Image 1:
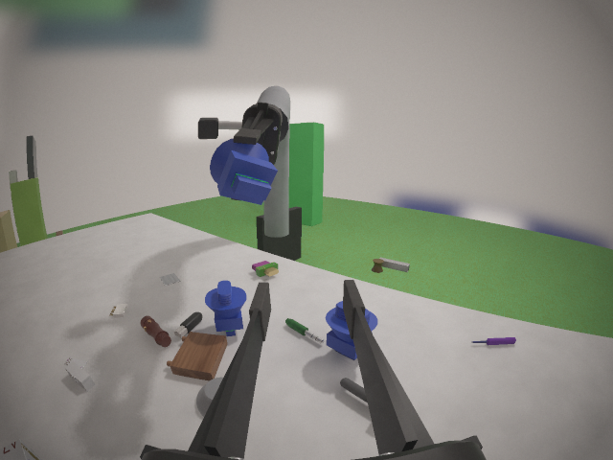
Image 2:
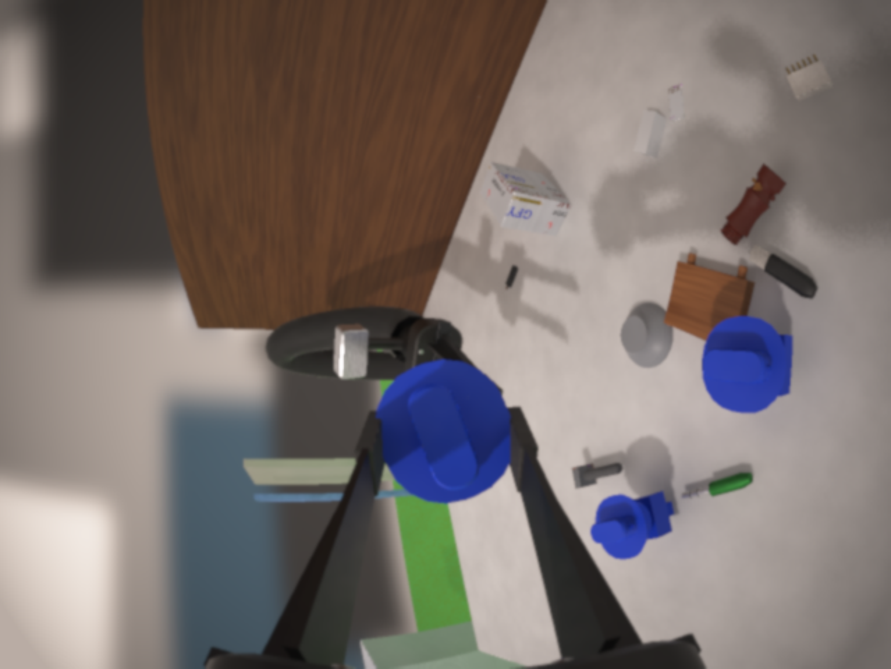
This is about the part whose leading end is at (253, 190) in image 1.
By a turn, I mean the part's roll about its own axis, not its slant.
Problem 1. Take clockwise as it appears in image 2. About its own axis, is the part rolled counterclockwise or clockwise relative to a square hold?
Counterclockwise
